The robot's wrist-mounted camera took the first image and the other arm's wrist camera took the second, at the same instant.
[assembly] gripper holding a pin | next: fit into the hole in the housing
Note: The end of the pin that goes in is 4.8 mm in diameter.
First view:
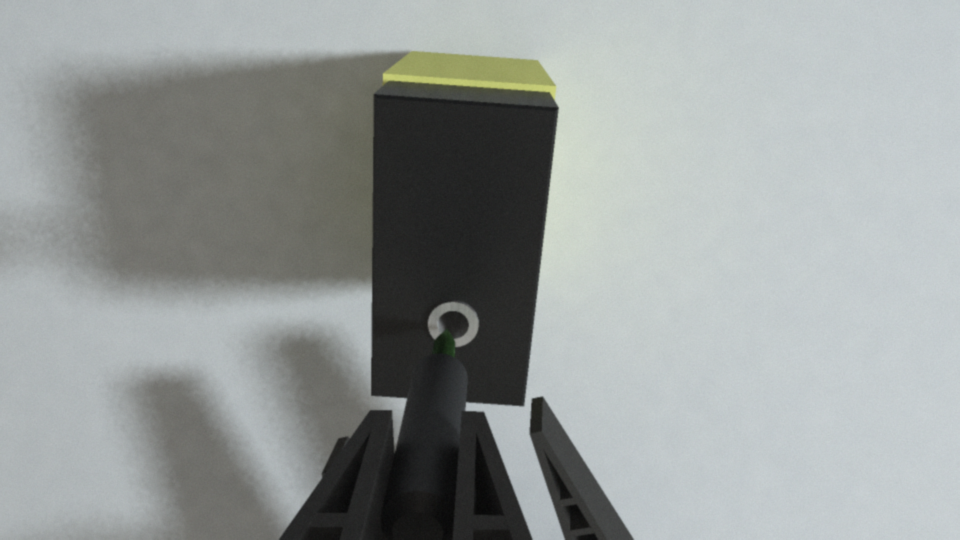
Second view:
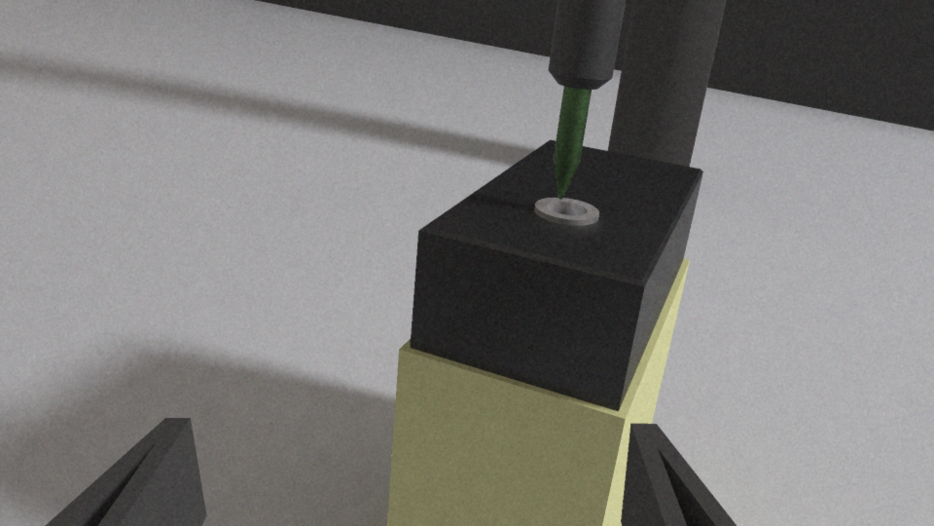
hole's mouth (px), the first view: (453, 324)
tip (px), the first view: (446, 330)
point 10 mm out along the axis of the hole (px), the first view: (450, 346)
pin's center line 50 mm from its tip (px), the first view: (427, 463)
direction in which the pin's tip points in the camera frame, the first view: [0.02, -0.35, 0.94]
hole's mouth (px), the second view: (567, 208)
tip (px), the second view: (560, 198)
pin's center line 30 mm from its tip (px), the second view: (587, 27)
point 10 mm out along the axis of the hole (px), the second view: (575, 155)
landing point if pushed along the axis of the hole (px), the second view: (559, 207)
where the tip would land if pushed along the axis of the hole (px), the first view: (447, 326)

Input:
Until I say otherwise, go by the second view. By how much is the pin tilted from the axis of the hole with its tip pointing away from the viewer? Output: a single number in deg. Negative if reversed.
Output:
-3

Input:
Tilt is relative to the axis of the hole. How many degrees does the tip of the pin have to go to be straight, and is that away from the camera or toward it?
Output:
3°, away from the camera

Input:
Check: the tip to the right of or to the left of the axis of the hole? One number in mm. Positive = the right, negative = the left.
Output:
-1.5

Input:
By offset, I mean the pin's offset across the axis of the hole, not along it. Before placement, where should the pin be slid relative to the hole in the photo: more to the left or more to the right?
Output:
It should be slid more to the right.
